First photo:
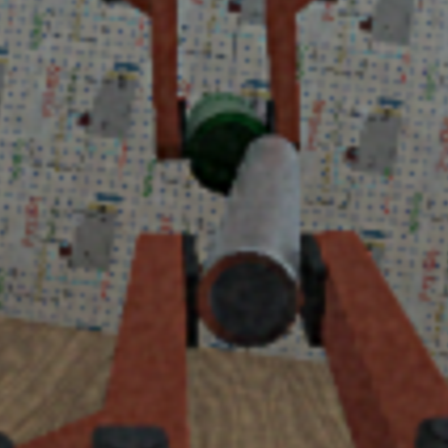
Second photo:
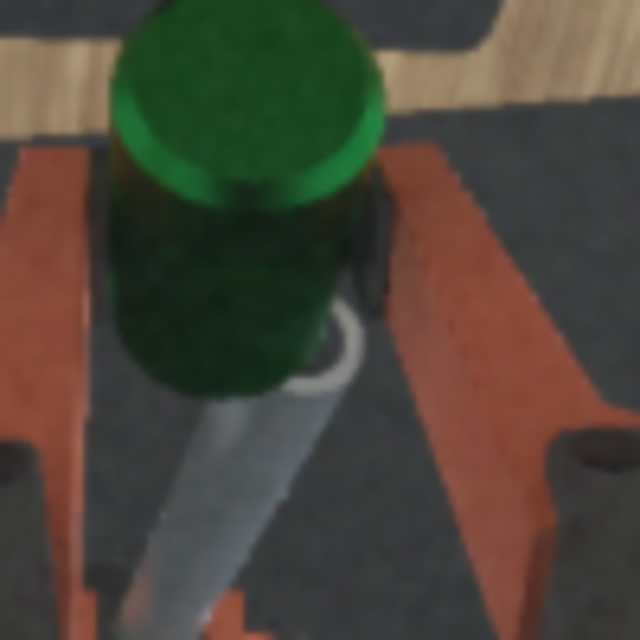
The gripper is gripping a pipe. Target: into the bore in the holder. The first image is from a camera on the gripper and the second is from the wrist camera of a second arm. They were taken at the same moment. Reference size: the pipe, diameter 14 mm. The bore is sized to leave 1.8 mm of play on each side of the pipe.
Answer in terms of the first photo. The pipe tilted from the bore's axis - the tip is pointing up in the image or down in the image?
down

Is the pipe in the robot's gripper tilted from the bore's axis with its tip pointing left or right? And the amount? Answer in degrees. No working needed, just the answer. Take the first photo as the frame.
7° right

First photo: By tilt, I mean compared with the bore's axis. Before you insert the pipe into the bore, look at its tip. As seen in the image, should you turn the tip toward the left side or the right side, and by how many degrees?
The left side, 7 degrees

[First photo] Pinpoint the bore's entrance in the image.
[230, 154]

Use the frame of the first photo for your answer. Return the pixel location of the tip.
[271, 162]

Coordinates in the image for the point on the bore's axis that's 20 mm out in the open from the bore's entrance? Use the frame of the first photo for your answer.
[235, 169]

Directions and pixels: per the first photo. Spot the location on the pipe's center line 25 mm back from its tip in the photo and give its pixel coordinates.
[268, 178]

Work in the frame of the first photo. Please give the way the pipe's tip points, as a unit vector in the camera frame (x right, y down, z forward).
[0.14, -0.13, 0.98]

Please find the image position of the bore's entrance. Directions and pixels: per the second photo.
[220, 300]

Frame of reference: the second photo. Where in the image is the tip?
[302, 337]

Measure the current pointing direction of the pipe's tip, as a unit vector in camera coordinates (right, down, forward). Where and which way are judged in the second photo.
[0.12, -0.62, -0.77]

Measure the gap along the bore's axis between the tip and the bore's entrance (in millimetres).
10.1

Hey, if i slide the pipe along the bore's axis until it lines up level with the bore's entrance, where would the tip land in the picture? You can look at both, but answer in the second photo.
[312, 296]

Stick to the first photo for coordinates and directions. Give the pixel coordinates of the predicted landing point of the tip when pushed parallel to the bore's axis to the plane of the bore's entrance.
[267, 154]

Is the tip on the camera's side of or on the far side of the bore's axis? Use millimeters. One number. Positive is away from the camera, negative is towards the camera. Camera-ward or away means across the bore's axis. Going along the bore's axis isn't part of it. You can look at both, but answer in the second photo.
2.4
